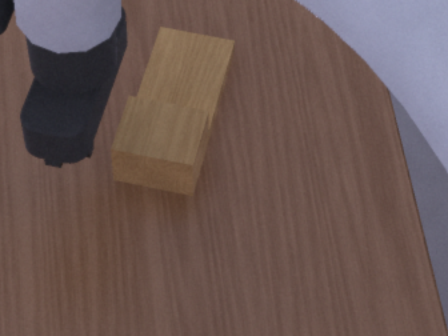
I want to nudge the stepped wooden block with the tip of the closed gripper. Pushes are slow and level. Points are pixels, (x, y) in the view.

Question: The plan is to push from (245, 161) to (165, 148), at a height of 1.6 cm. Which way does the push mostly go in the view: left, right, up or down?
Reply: left

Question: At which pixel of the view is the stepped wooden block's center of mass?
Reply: (170, 119)

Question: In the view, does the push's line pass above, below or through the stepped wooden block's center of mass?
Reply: Below it

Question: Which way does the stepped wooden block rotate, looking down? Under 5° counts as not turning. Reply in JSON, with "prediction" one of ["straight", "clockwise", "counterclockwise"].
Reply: {"prediction": "clockwise"}
